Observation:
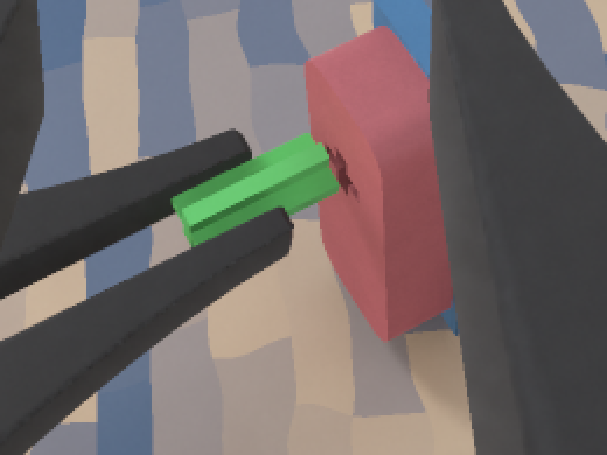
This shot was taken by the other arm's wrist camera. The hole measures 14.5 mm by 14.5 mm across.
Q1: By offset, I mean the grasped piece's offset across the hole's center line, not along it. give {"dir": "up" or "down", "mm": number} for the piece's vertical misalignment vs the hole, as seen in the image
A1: {"dir": "up", "mm": 4}
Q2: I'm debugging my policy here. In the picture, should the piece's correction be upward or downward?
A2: Downward
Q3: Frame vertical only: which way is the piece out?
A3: Toward the top
